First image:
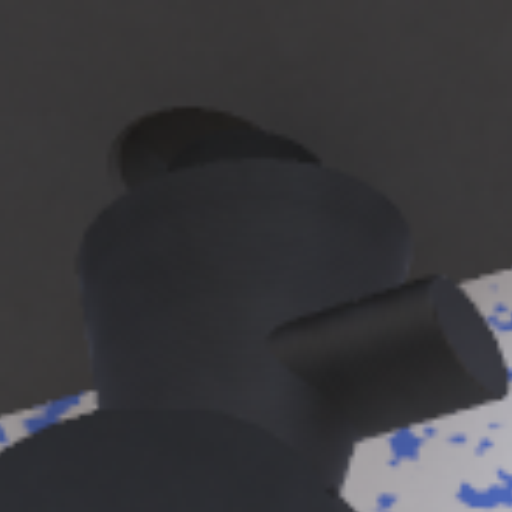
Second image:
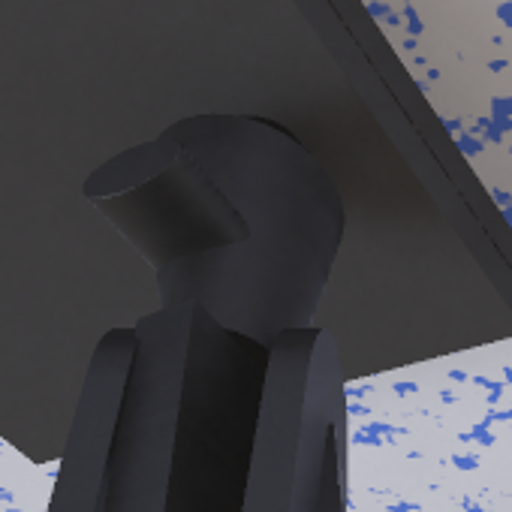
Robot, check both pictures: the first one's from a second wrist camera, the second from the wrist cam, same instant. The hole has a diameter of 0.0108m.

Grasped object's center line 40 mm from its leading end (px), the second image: (213, 484)

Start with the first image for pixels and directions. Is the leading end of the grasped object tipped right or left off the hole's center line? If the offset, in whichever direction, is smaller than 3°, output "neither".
Left

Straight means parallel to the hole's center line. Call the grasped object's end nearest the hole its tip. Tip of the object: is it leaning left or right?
Left.
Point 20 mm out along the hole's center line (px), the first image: (160, 423)
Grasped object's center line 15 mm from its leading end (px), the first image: (235, 374)
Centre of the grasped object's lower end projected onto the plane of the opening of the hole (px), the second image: (254, 152)
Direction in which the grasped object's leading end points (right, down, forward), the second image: [-0.06, -0.78, 0.62]
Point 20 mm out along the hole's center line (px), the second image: (232, 329)
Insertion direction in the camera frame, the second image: [0.00, -0.82, 0.58]
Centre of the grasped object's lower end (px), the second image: (253, 156)
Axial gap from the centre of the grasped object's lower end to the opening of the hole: 0.5 mm
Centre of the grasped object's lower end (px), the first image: (250, 185)
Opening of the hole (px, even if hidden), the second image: (260, 174)

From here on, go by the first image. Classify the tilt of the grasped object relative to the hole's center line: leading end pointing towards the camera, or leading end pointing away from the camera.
Towards
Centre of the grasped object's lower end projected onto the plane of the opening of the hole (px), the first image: (251, 179)
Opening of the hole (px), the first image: (205, 180)

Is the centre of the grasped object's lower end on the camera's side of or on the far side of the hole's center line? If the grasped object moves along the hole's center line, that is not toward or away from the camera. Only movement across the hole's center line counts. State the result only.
Camera's side

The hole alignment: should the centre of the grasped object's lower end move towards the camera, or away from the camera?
Away

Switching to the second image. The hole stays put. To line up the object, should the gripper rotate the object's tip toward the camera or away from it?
Rotate the tip 4° toward the camera.

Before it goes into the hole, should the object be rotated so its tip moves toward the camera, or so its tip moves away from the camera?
It should be rotated so its tip moves toward the camera.
